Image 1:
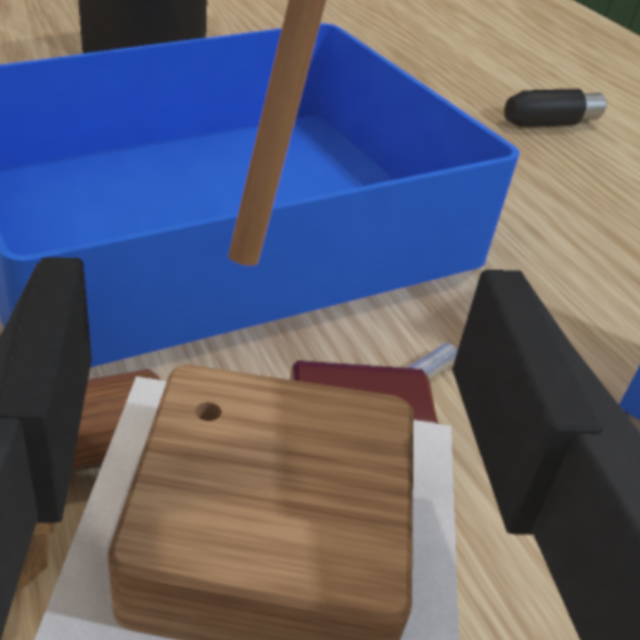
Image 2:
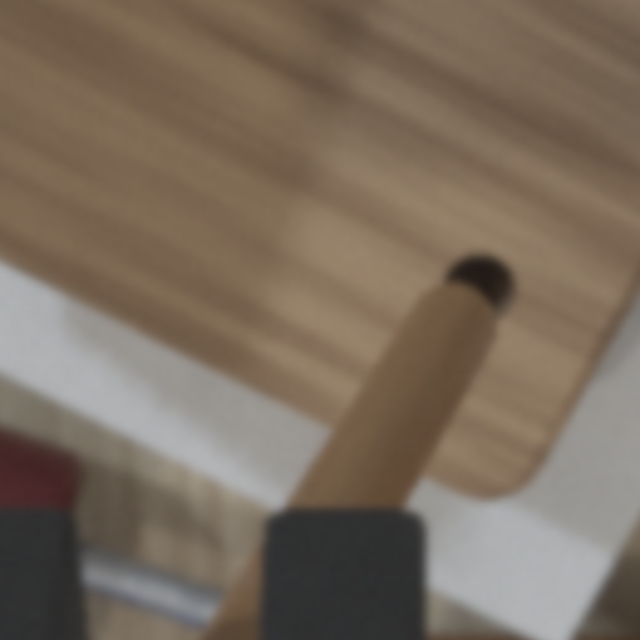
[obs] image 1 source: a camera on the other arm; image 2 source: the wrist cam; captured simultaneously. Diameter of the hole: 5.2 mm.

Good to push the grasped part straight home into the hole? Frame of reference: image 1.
No. Swing the grasped part's tail end 9° left and 11° towards the camera, pivoting on its tip. Shift the grasped part 0.005 m left and 0.004 m away from the camera. Then push it straight in.
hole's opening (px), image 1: (208, 411)
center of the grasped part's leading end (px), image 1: (243, 258)
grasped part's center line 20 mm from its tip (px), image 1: (274, 132)
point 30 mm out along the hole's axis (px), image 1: (213, 285)
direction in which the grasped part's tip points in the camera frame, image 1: [-0.20, 0.83, 0.52]
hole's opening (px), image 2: (479, 290)
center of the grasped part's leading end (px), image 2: (453, 326)
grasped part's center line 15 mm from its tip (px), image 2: (393, 425)
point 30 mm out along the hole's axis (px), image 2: (497, 391)
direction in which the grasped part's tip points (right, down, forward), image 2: [0.22, -0.45, 0.87]
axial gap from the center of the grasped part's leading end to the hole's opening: 0.039 m
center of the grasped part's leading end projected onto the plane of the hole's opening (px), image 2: (438, 206)
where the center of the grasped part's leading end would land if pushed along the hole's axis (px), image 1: (231, 429)
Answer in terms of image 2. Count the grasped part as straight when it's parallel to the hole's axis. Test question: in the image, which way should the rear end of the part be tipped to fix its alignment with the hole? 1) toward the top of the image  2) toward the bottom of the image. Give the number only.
1
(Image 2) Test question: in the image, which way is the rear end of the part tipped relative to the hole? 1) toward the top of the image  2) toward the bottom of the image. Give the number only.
2
